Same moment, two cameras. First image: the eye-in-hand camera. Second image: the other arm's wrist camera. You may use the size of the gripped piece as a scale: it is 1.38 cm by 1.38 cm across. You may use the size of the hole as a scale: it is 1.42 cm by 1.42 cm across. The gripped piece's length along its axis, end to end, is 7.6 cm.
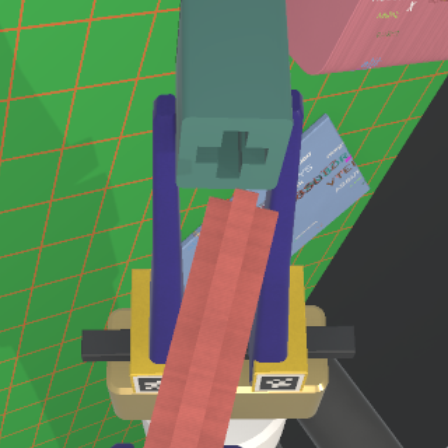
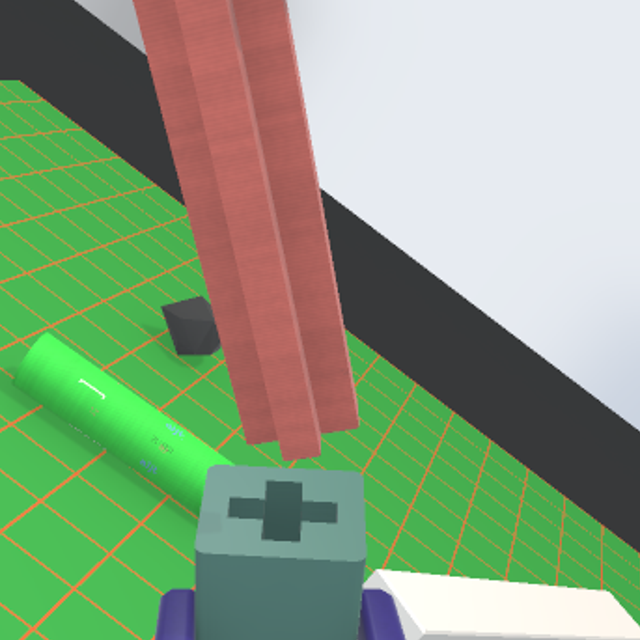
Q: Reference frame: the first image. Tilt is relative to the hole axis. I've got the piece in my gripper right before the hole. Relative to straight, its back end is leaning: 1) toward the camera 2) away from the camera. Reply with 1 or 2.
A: 2
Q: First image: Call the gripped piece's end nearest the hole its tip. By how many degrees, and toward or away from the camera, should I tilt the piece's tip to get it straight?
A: 2.6 degrees, away from the camera.
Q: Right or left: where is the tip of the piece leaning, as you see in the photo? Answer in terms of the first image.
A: right
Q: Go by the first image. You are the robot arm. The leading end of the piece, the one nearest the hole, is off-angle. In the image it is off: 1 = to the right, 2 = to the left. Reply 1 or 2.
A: 1
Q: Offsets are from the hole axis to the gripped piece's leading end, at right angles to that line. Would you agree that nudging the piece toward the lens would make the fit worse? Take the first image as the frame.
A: No
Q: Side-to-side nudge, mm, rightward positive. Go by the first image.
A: -2 mm
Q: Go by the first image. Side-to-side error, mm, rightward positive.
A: 2 mm
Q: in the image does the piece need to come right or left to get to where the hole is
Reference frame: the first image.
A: left
